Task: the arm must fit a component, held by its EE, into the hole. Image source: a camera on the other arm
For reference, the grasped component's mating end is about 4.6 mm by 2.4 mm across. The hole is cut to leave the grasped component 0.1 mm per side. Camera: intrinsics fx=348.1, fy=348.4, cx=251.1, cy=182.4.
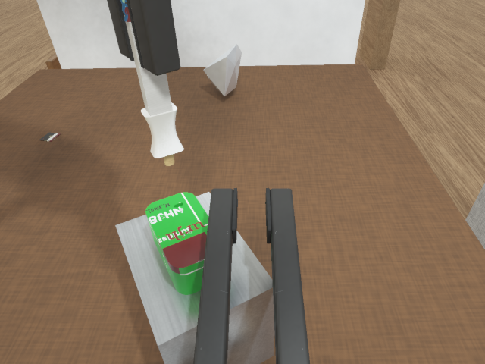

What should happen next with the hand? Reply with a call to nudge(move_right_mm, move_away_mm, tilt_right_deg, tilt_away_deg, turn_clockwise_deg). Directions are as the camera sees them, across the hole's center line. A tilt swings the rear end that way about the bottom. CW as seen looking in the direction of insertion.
nudge(0.0, 0.0, 0, 0, 0)
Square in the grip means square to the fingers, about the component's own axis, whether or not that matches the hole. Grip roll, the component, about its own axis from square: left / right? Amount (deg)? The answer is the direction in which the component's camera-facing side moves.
Unclear from this view: somewhere between 44 deg left and 5 deg left. I'd look again from closer, or from another side.
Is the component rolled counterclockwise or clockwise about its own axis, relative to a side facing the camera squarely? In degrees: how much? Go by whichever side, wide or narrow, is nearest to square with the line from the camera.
Unclear from this view: probably between 4 deg counterclockwise and 43 deg counterclockwise. A closer look or another angle would help.
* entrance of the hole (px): [178, 204]
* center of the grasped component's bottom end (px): [170, 164]
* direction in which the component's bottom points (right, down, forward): [0.02, 0.78, 0.63]
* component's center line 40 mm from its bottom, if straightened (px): [152, 79]
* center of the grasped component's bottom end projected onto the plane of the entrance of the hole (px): [178, 204]
